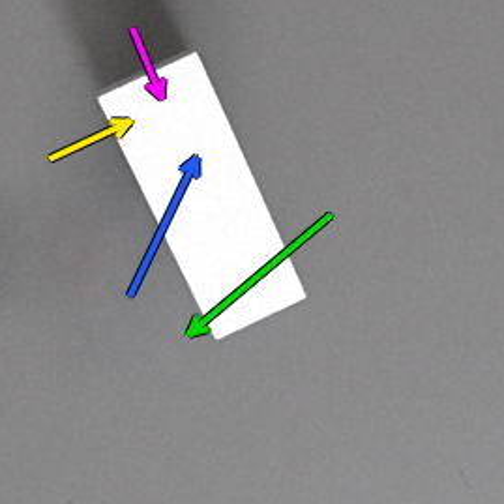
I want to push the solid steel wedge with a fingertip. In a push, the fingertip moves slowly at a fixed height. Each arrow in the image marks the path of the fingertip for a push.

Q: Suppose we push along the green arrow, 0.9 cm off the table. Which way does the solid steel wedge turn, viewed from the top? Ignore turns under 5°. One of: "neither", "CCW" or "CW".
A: CW
